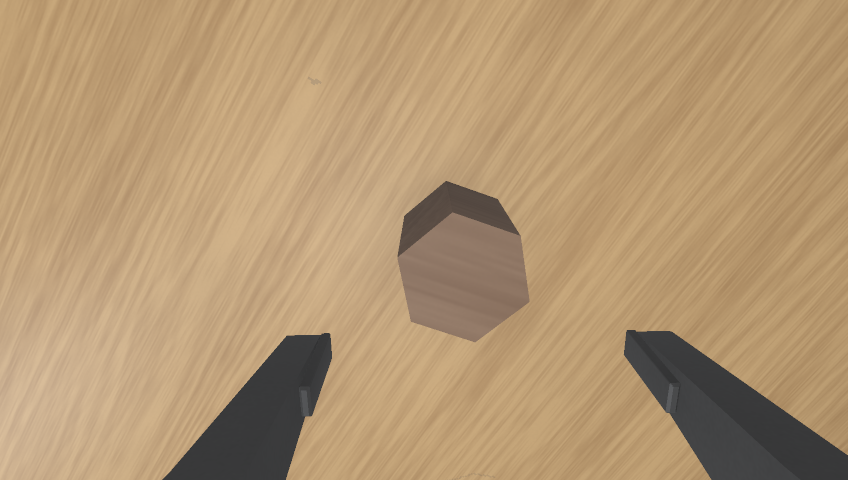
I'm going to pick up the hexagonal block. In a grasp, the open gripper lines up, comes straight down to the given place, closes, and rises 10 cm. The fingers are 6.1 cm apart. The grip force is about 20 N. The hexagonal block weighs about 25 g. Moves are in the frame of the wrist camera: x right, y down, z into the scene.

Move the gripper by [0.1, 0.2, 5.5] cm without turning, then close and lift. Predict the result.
A finger catches its edge, and pushes it aside.

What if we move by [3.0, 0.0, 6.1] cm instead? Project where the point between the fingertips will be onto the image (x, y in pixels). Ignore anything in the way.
[548, 305]

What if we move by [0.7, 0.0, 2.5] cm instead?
[494, 323]
